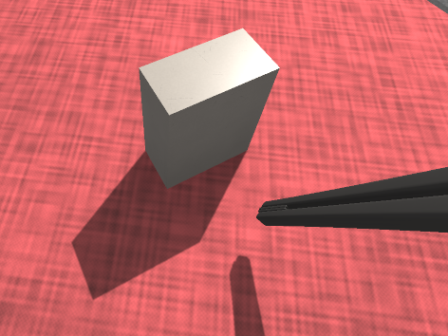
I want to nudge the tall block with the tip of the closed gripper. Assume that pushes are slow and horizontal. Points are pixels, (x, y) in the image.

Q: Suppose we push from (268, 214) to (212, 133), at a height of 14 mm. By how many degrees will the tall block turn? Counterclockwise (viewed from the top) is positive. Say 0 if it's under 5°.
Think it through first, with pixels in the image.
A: In the image, it goes mostly up.
The center of mass is at (201, 115). Projected to the push's height, it's at (198, 137).
The push's line passes right of the center of mass.
Pushing up, right of the center of mass, turns it counterclockwise.
Answer: 24
